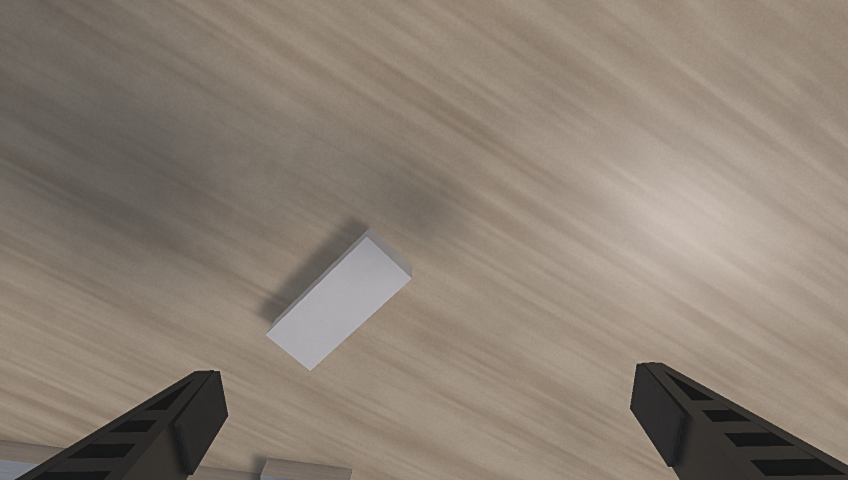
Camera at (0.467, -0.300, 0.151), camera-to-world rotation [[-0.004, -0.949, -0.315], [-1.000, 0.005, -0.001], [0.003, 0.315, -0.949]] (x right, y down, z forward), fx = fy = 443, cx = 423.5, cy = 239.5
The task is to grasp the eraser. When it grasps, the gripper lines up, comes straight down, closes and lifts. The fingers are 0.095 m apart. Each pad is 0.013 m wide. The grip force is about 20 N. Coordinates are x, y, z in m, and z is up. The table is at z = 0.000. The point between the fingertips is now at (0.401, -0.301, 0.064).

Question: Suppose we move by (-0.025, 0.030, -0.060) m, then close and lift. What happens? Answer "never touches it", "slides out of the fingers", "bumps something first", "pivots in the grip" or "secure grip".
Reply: slides out of the fingers
